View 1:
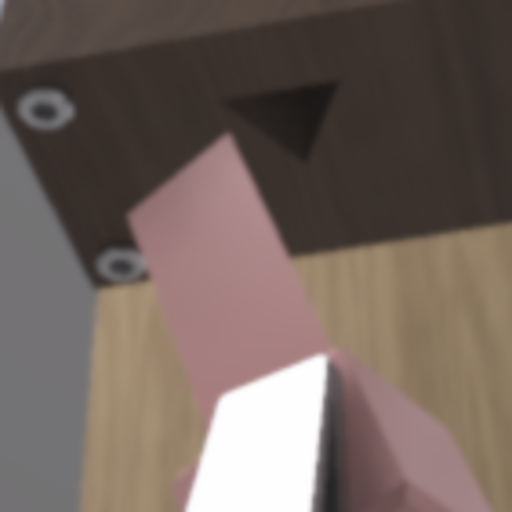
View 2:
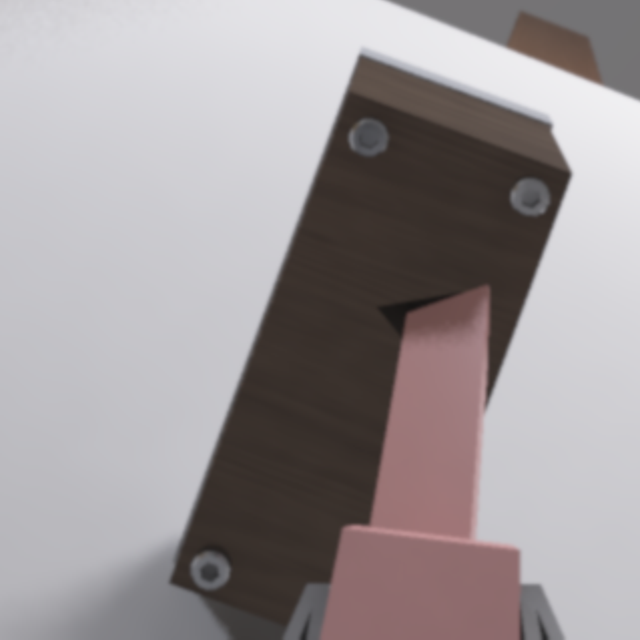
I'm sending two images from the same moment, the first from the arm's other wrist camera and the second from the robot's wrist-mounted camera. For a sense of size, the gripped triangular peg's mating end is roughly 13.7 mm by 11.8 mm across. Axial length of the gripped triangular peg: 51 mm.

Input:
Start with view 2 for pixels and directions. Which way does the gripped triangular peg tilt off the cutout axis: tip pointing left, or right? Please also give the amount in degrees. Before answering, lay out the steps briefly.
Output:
Tip at (461, 316)
30 mm back along its center line: (438, 538)
If it were straight, that would be at (472, 459)
The difference has a component of 37.5 px left
At about 8.97 px/mm, that's 37.5 / 8.97 = 4.2 mm
Its back end leans asin(4.2 / 30) = 8° that way, so its tip points right
Final answer: right, 8 degrees
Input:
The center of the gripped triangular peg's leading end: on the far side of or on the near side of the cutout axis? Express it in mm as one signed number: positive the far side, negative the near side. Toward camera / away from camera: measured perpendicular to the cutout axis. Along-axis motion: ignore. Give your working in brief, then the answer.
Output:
View 2: tip at (461, 316), cutout at (423, 324)
View 1: tip at (199, 190), cutout at (288, 115)
Let g be the gap along the axis, d the offset away from view 2's camera, and s the offset to the right in view 2
s ≈ 5.7 mm
In view 2 it looks -1.0 mm out along the axis: 0.47 g + 0.88 d - 0.04 s = -1.0
In view 1 it looks 8.2 mm out along the axis: 0.71 g - 0.43 d - 0.55 s = 8.2
Solving: g = 11.7 mm, d = -7.1 mm
Final answer: -7.1
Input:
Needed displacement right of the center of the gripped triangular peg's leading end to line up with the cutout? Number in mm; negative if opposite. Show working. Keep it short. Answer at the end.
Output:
Tip at (461, 316), cutout at (423, 324)
Gap along the axis ≈ 11.6 mm
Pushed straight in, it lands at (457, 278)
Its miss has a component of 35.8 px right
Scale that way ≈ 6.27 px/mm
Offset = 35.8 / 6.27 = 5.7 mm
Final answer: -5.7
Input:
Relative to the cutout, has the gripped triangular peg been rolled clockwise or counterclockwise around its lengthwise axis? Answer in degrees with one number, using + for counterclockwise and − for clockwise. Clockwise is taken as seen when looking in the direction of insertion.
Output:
+20
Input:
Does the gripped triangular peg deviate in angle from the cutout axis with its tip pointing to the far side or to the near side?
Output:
near side
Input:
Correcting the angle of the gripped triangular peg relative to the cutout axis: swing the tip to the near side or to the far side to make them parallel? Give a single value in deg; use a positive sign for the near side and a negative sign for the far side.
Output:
-20
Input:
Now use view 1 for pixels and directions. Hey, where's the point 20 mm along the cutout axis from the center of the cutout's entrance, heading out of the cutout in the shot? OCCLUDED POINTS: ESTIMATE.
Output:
(282, 256)
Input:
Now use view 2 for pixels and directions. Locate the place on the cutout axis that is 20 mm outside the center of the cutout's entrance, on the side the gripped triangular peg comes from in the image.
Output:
(423, 402)
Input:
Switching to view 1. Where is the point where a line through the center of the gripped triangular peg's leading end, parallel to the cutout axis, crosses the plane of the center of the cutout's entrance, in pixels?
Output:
(206, 112)
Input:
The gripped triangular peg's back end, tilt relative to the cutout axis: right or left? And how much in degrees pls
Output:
right, 20 degrees
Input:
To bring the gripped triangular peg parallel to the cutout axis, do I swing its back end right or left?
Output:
left
